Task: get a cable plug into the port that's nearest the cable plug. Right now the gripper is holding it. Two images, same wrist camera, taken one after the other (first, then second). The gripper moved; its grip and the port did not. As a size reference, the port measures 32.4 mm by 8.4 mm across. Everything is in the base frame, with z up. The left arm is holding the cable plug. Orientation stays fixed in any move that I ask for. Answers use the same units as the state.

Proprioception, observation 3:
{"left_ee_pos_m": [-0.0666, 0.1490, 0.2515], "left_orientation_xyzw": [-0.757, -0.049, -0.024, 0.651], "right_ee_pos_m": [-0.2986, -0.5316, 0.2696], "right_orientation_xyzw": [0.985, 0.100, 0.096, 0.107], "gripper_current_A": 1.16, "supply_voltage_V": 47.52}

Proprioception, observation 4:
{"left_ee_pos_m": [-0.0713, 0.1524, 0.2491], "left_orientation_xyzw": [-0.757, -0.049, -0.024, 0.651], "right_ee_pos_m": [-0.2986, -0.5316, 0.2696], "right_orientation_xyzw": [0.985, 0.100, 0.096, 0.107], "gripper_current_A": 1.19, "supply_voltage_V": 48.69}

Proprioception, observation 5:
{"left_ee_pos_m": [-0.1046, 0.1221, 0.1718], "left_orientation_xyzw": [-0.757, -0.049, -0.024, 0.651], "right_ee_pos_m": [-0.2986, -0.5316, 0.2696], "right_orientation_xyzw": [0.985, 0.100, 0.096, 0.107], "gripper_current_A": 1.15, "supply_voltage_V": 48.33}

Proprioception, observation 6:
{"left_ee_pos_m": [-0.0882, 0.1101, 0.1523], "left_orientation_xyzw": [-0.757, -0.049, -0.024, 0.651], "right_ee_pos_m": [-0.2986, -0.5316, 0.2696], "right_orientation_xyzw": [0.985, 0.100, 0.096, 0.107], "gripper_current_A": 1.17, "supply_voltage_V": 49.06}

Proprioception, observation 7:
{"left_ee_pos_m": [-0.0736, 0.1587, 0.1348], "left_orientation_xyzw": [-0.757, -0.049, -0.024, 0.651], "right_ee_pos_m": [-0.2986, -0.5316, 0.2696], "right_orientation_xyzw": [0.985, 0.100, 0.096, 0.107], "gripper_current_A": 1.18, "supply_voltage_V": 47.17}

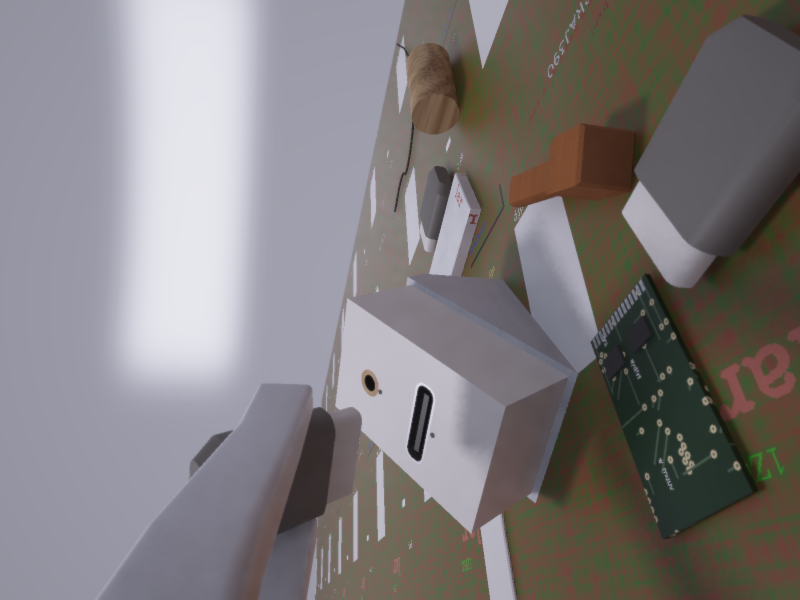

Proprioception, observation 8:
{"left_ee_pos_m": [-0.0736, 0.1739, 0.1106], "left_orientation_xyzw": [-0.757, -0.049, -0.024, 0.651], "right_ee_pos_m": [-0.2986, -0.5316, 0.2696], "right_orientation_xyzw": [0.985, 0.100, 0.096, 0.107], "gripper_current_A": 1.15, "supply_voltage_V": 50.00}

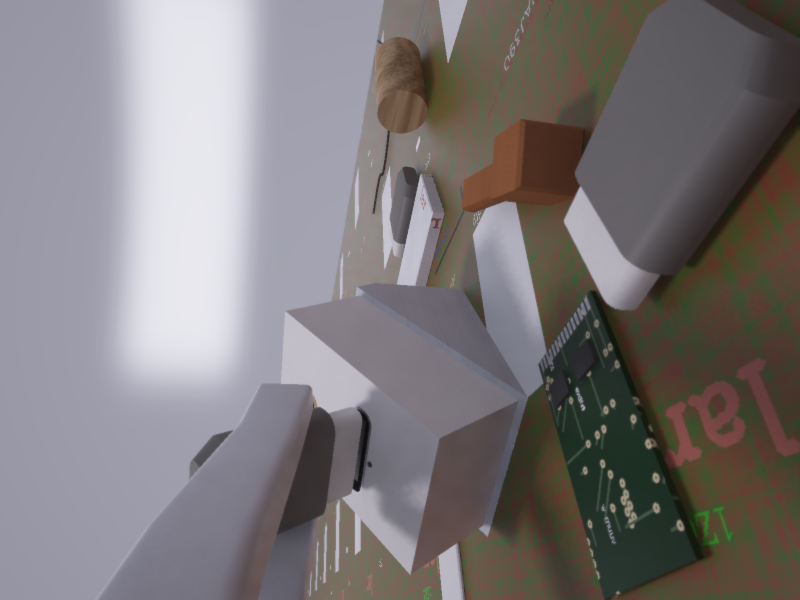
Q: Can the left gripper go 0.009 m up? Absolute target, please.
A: [-0.0736, 0.1739, 0.1196]
